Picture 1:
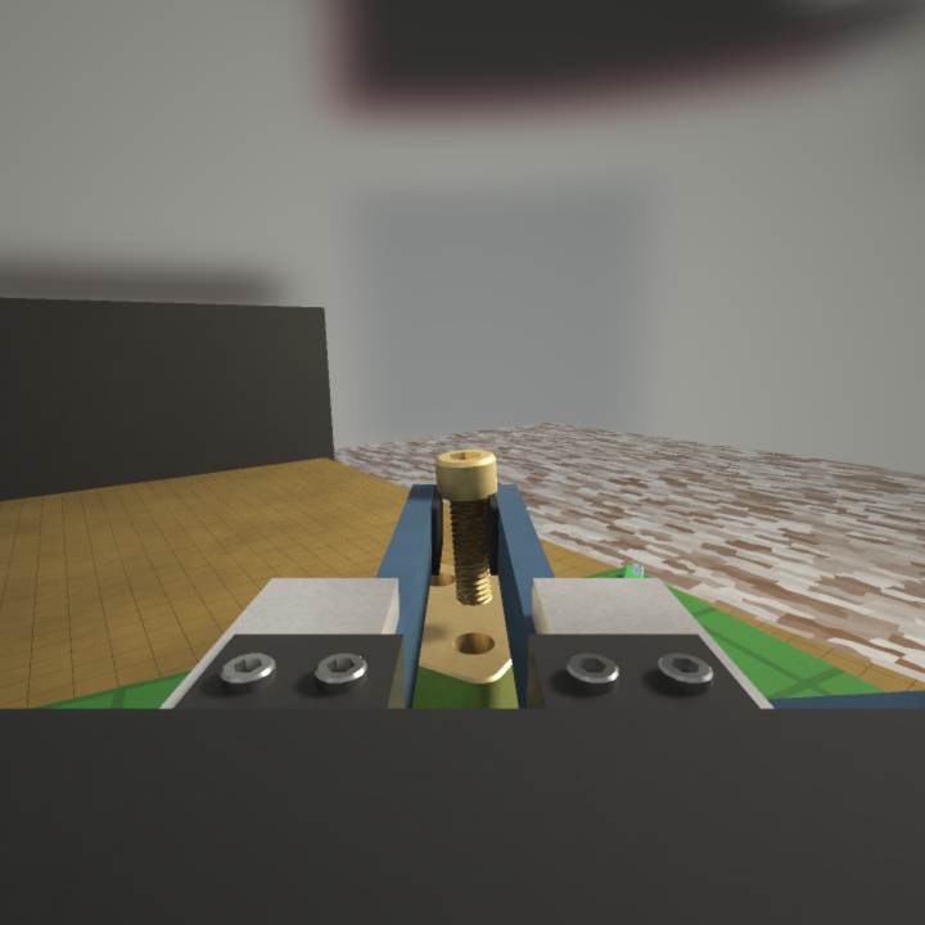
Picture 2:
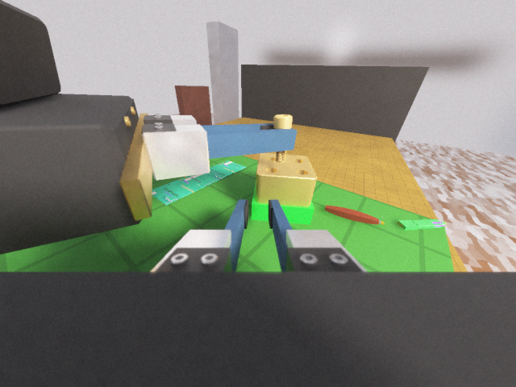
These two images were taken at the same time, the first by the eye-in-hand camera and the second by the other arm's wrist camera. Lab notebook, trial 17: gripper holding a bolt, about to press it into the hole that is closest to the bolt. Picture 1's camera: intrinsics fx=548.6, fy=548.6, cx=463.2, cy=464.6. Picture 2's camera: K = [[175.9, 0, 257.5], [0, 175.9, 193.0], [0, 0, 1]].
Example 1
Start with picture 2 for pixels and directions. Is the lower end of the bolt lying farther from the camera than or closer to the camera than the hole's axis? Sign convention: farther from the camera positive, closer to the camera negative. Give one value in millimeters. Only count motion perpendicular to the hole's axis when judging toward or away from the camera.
5
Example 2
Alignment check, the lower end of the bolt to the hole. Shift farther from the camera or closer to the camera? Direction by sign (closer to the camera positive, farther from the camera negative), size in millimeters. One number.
5
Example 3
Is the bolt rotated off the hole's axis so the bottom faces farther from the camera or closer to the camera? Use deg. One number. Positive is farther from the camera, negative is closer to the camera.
-1
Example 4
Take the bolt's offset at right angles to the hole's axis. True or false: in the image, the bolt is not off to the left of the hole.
True
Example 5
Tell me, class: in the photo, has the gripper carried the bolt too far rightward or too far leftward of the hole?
It has carried it too far rightward.
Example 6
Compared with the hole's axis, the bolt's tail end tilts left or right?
left
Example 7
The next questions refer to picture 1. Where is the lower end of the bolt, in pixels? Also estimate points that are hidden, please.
(474, 598)
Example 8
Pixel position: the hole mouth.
(473, 643)
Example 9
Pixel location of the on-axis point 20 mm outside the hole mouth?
(472, 570)
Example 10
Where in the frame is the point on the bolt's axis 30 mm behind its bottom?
(467, 493)
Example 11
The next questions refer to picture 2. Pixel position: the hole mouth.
(271, 170)
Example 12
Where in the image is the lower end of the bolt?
(280, 161)
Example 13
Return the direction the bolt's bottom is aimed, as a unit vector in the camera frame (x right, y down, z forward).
[0.01, 0.86, 0.51]
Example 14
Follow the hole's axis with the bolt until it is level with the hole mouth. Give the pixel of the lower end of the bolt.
(279, 168)
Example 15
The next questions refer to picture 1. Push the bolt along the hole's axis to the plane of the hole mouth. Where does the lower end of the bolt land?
(474, 625)
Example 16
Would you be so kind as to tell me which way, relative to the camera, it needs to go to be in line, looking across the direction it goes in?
Toward the camera
